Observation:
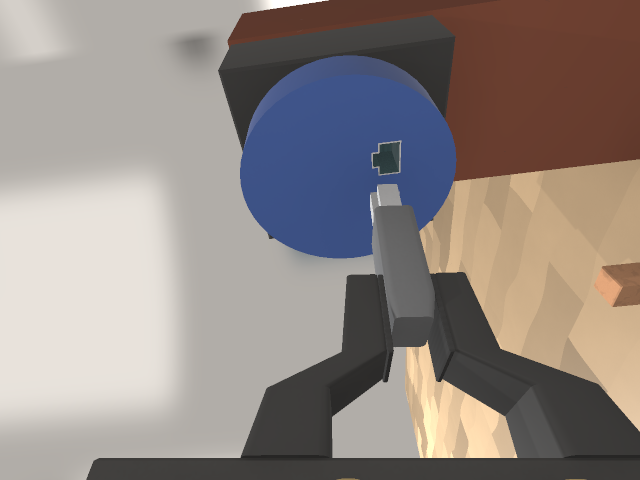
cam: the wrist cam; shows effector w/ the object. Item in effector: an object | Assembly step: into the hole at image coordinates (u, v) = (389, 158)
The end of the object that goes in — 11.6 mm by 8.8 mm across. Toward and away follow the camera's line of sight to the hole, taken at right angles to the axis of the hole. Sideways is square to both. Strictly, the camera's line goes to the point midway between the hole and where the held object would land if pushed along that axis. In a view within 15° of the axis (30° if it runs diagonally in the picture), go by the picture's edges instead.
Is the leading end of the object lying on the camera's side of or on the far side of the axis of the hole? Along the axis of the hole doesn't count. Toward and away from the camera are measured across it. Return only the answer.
Far side
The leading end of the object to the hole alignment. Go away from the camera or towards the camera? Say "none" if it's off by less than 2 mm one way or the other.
Towards
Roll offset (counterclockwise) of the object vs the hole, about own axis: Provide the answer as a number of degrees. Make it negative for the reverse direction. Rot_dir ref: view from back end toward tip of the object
-4
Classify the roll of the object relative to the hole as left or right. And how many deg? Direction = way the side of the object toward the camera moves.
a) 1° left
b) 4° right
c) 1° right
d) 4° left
b
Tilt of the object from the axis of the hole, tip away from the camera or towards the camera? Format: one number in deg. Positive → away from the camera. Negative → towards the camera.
-1
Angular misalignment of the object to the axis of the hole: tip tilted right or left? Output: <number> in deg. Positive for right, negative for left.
+3
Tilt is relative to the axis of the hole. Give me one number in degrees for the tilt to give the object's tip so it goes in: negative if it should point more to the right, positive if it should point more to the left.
+3°
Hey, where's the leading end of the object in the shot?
(385, 197)
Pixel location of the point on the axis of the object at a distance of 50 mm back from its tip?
(408, 320)
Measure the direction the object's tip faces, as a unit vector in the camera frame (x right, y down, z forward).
[0.01, -0.71, 0.70]
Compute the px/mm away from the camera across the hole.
2.5
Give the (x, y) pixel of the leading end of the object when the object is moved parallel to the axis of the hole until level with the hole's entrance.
(382, 184)
